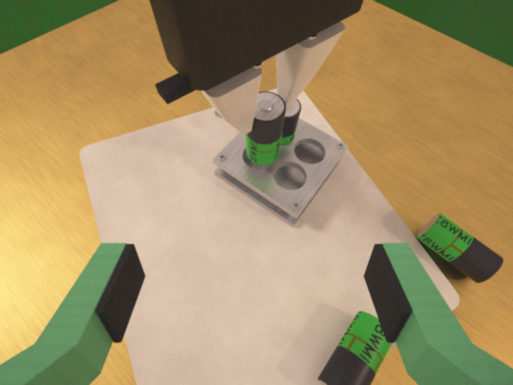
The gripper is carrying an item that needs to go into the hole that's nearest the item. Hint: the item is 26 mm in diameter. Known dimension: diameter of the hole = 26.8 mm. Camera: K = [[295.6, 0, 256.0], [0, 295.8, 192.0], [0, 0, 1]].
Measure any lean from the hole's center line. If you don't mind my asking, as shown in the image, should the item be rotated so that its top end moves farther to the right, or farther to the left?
Its top end should move 2.3° farther to the right.
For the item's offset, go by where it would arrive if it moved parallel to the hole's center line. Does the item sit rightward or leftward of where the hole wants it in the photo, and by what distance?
Rightward, 3.0 mm
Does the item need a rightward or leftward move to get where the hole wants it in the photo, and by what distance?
Leftward, 3.0 mm
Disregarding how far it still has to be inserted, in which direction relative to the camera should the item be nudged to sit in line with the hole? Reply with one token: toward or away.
away
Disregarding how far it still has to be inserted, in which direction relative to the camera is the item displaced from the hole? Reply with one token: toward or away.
toward
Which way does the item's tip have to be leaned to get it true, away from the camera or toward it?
Toward
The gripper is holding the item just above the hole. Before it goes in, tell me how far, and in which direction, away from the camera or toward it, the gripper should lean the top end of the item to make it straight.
2.5 degrees, away from the camera
